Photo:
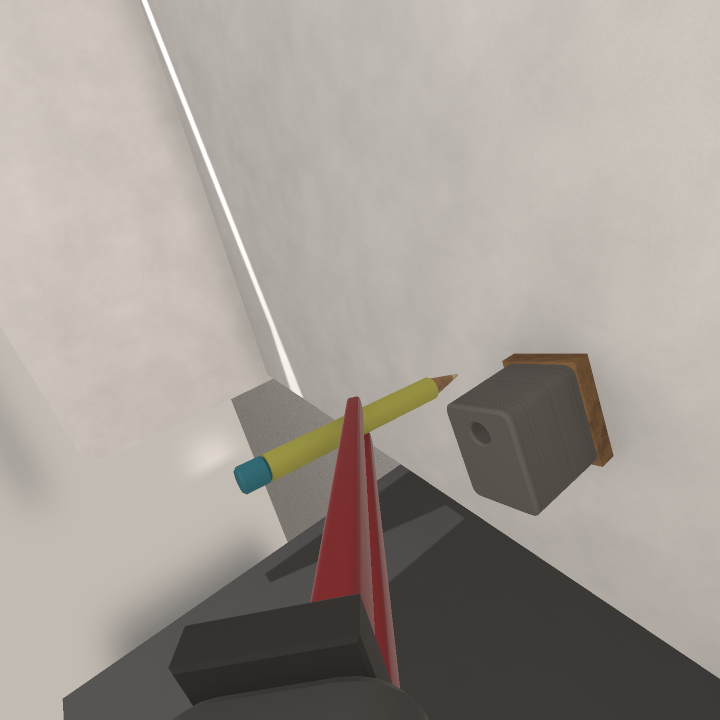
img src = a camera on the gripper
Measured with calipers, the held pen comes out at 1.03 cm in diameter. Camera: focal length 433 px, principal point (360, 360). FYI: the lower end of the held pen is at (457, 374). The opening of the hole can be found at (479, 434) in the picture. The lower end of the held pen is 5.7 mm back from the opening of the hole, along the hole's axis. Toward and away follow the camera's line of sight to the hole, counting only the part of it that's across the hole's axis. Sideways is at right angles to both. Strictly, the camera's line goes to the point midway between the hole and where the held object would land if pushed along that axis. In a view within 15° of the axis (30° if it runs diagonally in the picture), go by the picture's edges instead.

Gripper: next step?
Tilt the held pen's rear end 4° down in the image and 3° away from the camera, pivoting on its leading end. Shift the held pen 29.0 mm down in the image and 21.7 mm away from the camera. Then slide it straight in.
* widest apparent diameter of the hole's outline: 26 px
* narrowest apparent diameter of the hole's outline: 14 px
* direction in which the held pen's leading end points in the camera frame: [0.81, -0.33, 0.49]
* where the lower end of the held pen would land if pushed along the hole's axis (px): (465, 369)
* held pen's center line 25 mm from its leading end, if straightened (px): (418, 398)
